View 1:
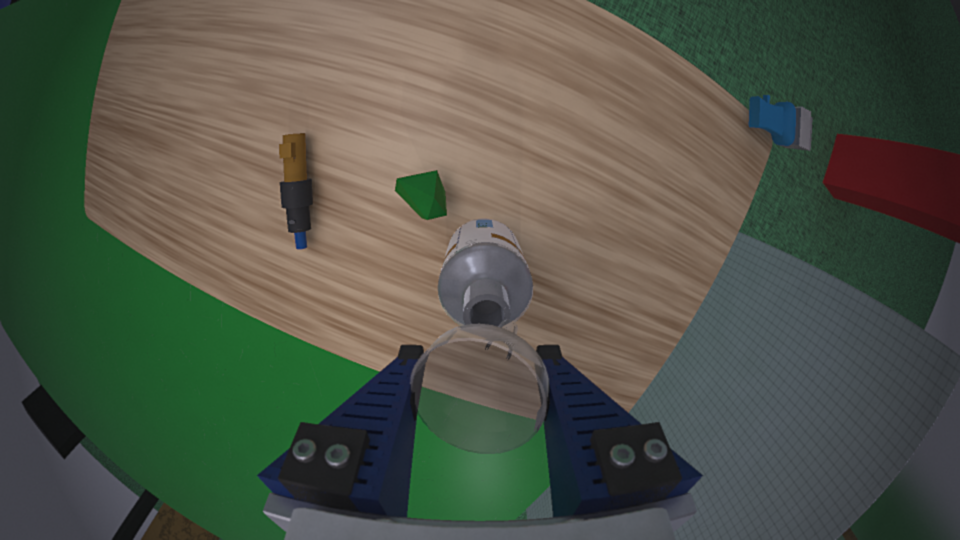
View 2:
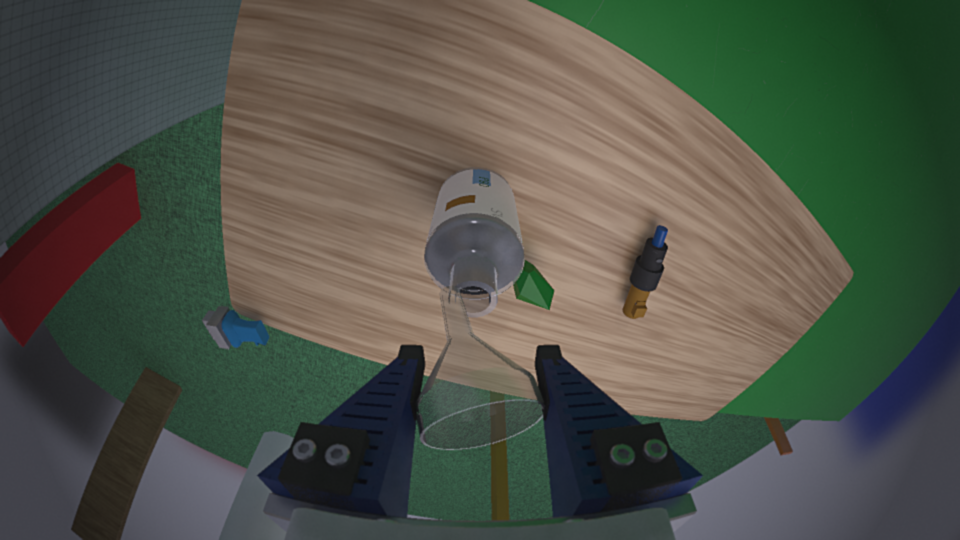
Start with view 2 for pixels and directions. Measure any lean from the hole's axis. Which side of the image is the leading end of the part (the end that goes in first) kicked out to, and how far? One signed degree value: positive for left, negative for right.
15°
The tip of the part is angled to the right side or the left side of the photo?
It is angled to the left side.
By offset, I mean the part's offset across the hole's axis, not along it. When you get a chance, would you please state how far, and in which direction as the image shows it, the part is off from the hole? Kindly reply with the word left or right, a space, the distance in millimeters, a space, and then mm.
left 9 mm
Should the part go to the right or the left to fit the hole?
It should go to the right.
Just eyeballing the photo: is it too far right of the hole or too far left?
It's too far left.
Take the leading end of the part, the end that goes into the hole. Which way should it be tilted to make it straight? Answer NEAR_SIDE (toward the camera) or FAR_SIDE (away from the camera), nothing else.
FAR_SIDE
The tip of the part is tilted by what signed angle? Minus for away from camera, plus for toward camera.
+6°
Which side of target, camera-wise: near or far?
Near.
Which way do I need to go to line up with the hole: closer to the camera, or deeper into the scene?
Deeper into the scene.
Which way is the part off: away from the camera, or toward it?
toward
